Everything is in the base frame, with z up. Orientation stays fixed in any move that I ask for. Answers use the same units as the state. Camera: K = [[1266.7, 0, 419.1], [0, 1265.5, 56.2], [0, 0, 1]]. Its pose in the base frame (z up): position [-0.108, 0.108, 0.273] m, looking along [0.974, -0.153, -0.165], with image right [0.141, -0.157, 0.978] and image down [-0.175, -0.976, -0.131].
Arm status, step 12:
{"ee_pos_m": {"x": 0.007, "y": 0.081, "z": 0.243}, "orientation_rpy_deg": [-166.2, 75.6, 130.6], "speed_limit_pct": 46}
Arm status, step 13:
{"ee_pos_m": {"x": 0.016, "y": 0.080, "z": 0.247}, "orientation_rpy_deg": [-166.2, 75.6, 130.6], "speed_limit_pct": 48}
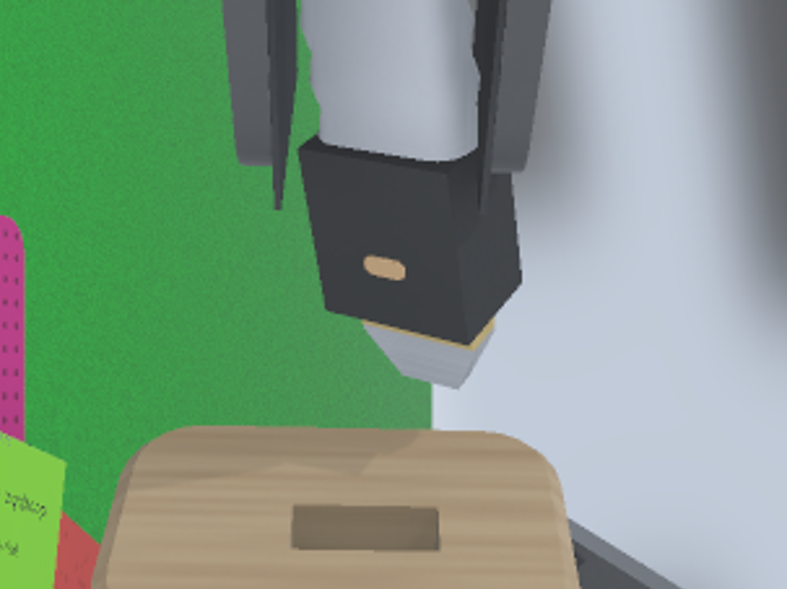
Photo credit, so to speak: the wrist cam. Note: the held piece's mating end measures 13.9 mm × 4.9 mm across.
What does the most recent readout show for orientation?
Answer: [-166.2, 75.6, 130.6]
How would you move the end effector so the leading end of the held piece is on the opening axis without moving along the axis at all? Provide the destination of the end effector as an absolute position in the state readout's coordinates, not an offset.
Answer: {"x": 0.001, "y": 0.078, "z": 0.242}
